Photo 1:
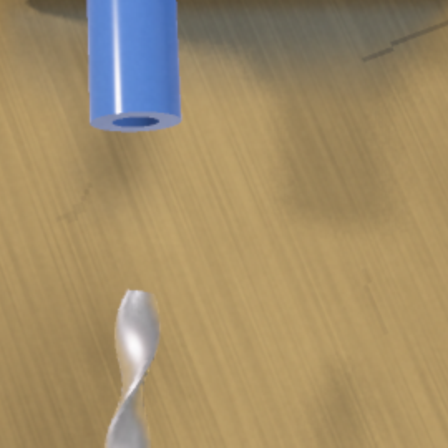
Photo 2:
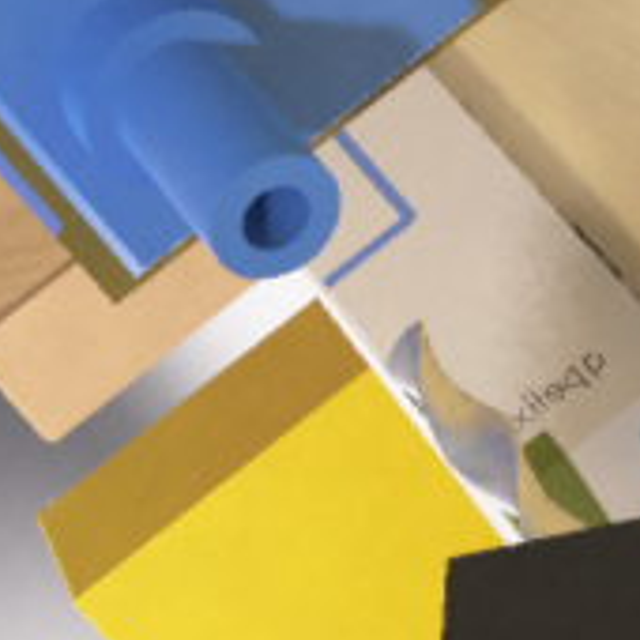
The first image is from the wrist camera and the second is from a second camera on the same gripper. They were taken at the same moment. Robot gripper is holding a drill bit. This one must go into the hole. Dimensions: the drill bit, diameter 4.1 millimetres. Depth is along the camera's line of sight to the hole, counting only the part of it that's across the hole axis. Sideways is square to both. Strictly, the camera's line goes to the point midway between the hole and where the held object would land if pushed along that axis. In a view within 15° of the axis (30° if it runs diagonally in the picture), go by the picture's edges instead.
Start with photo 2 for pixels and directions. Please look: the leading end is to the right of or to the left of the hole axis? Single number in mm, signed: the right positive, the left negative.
0.8
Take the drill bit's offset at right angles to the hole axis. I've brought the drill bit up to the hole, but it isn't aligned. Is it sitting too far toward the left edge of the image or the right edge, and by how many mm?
The right edge, 0.8 mm
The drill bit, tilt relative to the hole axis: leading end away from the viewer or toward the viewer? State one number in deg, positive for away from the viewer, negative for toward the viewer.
-7
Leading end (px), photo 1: (140, 292)
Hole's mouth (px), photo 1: (135, 122)
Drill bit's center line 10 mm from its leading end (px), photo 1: (131, 408)
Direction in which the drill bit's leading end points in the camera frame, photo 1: [0.08, -0.96, 0.28]
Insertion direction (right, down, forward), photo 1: [-0.04, -0.96, 0.27]
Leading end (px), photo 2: (404, 350)
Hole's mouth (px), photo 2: (276, 218)
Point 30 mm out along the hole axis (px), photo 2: (518, 510)
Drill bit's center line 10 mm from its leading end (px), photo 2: (498, 463)
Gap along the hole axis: 15.5 mm
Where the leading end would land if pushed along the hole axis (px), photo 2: (287, 210)
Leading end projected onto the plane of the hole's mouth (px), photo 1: (135, 124)
